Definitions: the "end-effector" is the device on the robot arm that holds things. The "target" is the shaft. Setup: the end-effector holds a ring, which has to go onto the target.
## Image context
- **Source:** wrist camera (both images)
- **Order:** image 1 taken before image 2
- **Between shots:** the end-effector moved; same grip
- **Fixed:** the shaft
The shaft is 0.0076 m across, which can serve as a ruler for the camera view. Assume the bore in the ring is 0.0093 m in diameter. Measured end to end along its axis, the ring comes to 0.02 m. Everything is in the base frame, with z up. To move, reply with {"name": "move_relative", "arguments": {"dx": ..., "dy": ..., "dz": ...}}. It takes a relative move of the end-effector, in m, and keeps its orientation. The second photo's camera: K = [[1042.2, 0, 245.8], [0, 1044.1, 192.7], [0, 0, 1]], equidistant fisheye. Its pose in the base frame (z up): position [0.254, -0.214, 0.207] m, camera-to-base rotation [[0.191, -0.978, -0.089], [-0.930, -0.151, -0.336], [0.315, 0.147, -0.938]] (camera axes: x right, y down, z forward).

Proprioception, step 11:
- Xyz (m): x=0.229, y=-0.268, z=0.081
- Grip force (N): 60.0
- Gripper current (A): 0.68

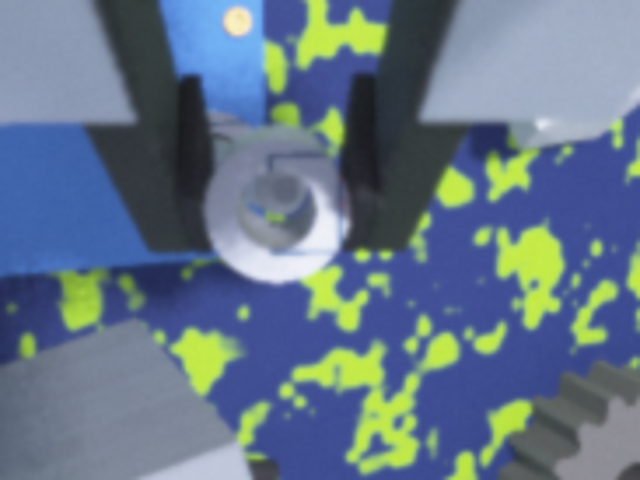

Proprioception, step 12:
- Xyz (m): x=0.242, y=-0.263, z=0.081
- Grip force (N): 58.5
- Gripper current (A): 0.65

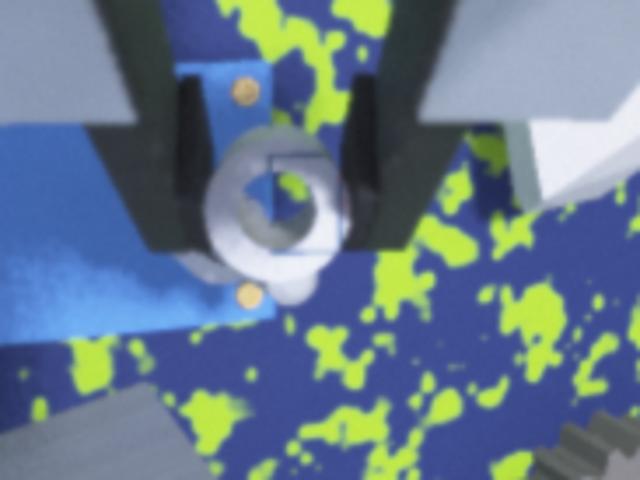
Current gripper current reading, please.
0.65 A

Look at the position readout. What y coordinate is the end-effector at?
-0.263

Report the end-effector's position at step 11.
x=0.229, y=-0.268, z=0.081
